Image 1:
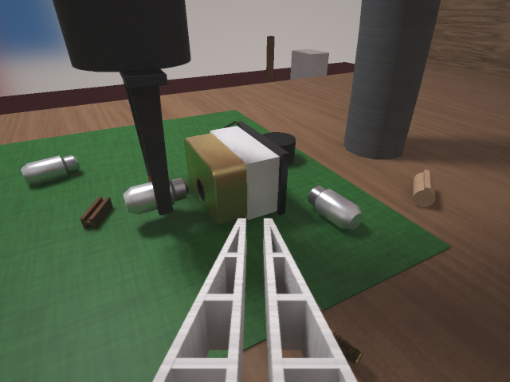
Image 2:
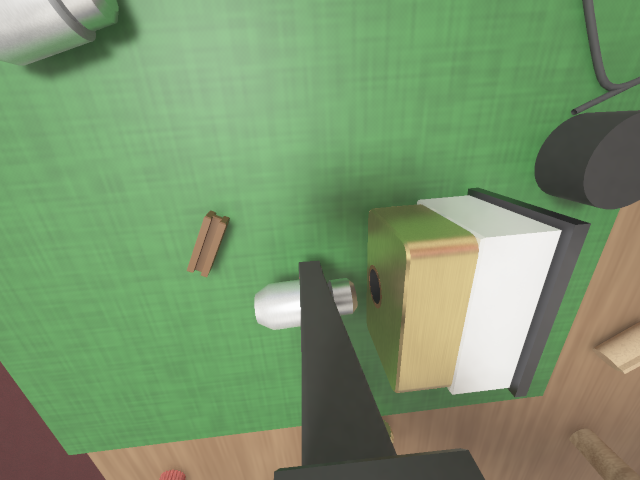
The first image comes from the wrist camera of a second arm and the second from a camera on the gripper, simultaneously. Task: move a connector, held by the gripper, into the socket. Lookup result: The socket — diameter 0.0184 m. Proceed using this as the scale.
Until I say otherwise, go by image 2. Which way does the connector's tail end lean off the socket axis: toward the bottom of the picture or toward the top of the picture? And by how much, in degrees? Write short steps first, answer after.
Tip at x=354, y=295
30 mm back along its center line: x=295, y=303
If it were straight, that would be at x=295, y=301
The difference has a component of 1.9 px toward the bottom of the picture
At about 2.04 px/mm, that's 1.9 / 2.04 = 0.9 mm
Its tail end leans asin(0.9 / 30) = 2° that way, so its tip points toward the top of the picture
=> 2° down

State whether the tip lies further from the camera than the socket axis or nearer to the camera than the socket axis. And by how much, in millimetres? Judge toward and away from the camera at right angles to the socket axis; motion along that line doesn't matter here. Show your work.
Image 2: tip at x=354, y=295, socket at x=374, y=286
Image 1: tip at x=186, y=187, socket at x=200, y=189
Let g be the gap along the axis, d the offset away from image 2's camera, and s the offset downward in image 2
s ≈ 3.3 mm
In image 2 it looks 10.6 mm out along the axis: 0.97 g + 0.26 d = 10.6
In image 1 it looks -4.8 mm across the axis (down is positive): 1.0 d - 0.06 s = -4.8
Solving: g = 12.2 mm, d = -4.6 mm
=> 4.6 mm nearer
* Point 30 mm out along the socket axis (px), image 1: x=166, y=198
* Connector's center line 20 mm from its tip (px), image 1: x=162, y=193
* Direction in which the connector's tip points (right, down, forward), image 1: [0.87, -0.26, 0.42]
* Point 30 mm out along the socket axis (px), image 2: x=318, y=292
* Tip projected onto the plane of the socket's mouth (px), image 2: x=378, y=292
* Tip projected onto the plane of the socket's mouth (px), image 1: x=200, y=184
